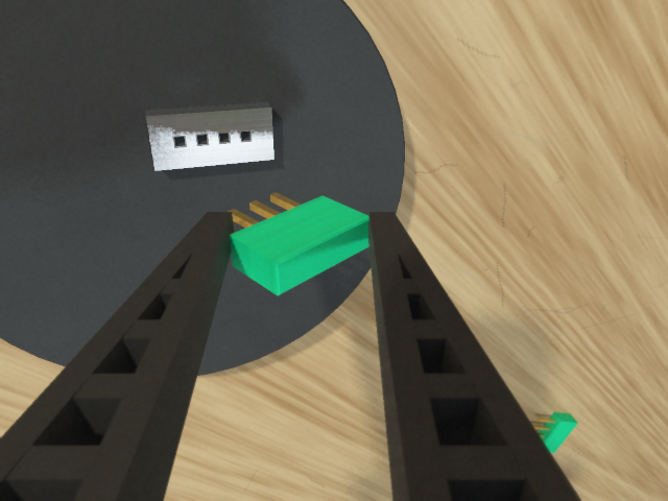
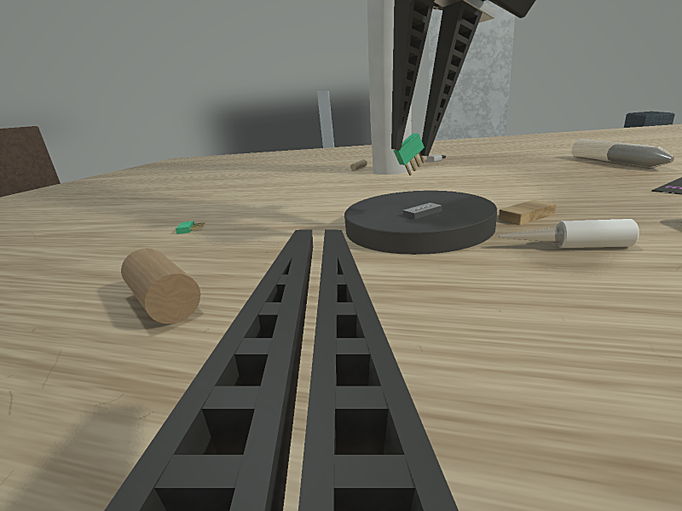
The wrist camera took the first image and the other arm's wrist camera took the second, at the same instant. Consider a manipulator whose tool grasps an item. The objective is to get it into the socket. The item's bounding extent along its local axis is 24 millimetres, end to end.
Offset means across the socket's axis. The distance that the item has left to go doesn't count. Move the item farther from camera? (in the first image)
No

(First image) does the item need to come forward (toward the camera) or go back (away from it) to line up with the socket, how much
forward, 4.0 mm

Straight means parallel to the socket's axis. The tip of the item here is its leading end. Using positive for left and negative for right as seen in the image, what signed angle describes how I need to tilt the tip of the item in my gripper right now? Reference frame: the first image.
-27°

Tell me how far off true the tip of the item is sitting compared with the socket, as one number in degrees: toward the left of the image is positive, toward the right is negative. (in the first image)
27°

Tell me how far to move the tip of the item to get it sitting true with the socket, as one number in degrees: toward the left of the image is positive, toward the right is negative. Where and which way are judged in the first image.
-27°

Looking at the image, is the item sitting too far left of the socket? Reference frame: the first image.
No

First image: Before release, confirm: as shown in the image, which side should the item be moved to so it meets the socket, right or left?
Left

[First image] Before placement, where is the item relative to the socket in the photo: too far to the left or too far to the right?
It's too far to the right.
